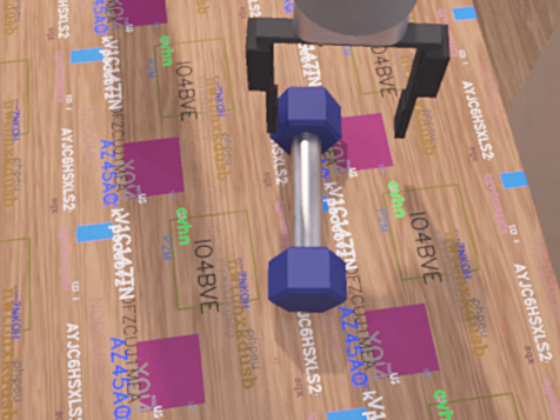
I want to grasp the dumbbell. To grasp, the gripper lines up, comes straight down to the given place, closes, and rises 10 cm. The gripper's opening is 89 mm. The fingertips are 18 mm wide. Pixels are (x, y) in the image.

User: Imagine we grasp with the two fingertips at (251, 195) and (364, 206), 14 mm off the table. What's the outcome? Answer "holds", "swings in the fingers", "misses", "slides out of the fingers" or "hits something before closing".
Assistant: holds
